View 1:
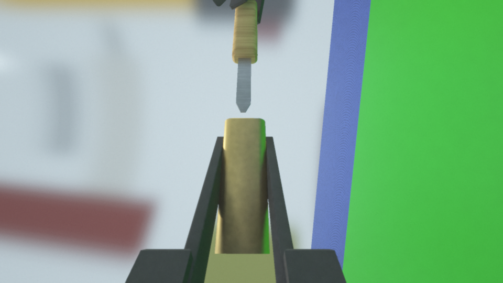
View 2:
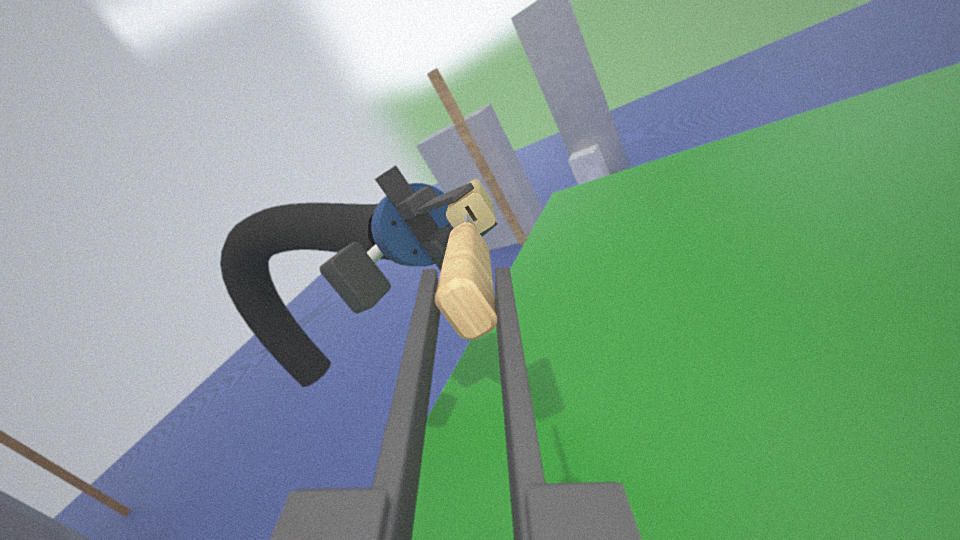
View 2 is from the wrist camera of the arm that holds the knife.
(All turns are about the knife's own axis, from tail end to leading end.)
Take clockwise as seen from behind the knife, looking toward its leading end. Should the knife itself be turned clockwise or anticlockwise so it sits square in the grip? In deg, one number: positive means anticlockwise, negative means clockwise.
-31
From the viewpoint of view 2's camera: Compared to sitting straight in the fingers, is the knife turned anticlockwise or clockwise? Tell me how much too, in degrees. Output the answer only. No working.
31° anticlockwise
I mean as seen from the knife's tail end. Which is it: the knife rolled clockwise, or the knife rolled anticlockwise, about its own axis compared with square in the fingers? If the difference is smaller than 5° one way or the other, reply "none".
Anticlockwise
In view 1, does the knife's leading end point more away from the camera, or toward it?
Toward
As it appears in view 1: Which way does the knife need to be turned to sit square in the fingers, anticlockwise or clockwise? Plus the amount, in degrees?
31° anticlockwise
